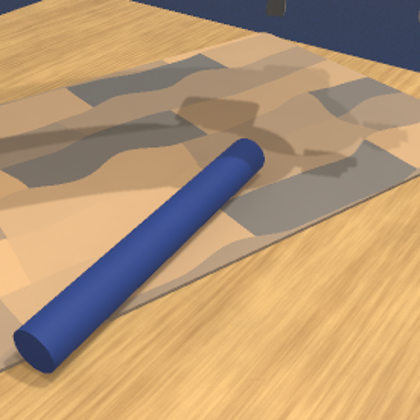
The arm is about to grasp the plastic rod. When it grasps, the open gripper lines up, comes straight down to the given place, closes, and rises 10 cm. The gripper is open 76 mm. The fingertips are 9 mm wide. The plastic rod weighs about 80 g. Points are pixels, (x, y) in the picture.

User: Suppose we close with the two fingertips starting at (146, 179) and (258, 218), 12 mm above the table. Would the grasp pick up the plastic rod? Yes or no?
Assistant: Yes
